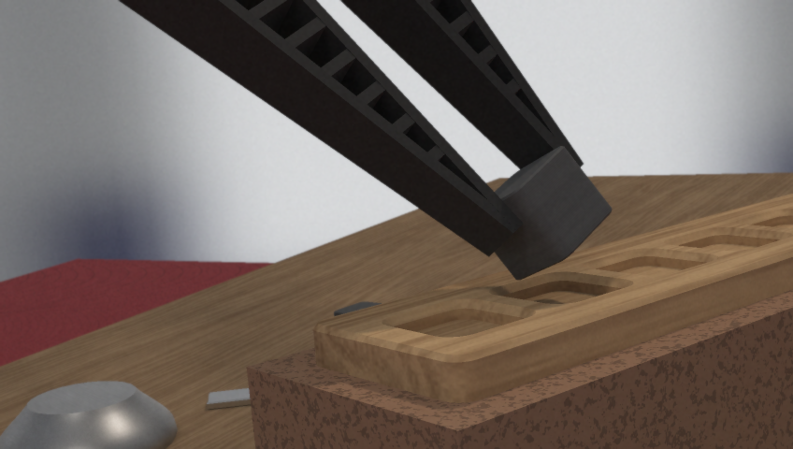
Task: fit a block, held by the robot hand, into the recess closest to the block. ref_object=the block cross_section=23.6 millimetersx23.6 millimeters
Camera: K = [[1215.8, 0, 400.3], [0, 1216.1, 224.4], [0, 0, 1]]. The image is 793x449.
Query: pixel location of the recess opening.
[560, 287]

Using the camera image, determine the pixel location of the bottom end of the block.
[564, 245]

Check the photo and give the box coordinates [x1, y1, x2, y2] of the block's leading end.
[515, 208, 615, 282]

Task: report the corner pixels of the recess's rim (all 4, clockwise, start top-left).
[489, 291], [558, 272], [633, 282], [563, 303]

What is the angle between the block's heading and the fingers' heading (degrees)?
11°

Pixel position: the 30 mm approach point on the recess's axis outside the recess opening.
[553, 172]

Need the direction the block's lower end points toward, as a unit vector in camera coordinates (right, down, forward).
[0.62, 0.78, 0.09]

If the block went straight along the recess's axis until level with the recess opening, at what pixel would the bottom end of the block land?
[567, 287]

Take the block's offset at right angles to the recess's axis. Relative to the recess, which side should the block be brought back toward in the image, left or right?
Left

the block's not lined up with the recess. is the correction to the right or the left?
to the left

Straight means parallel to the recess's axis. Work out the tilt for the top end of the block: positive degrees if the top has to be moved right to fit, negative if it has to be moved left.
+33°
